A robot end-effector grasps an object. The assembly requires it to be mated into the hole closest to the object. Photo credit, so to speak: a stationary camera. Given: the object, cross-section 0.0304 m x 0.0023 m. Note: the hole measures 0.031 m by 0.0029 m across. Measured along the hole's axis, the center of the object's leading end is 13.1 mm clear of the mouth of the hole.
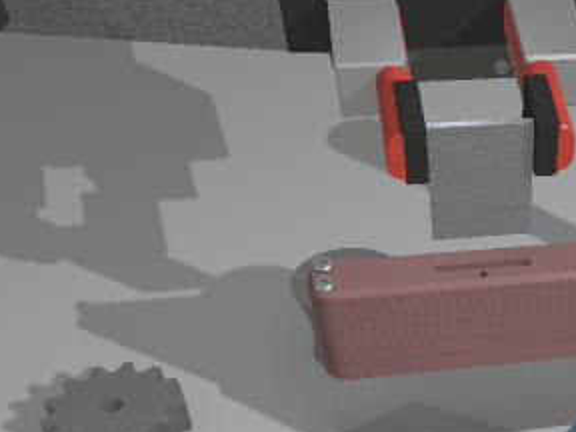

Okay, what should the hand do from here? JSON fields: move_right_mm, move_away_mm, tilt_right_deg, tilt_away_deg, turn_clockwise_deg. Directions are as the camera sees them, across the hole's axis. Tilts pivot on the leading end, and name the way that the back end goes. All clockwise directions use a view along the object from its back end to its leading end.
{"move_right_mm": 0.0, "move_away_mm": 0.0, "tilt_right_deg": 0, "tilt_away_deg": 0, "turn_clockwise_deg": 0}
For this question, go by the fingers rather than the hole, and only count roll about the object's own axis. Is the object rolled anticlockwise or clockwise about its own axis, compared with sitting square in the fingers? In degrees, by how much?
0.0°
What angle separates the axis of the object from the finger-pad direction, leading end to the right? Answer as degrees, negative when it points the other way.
0.0
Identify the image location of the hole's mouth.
(482,265)
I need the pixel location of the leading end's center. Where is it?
(481,234)
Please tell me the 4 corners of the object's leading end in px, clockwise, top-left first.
(432,235), (528,228), (530,233), (433,240)
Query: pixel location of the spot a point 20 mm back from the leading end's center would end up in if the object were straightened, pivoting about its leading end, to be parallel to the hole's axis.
(480,183)
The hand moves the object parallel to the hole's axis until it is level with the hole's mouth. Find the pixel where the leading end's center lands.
(482,265)
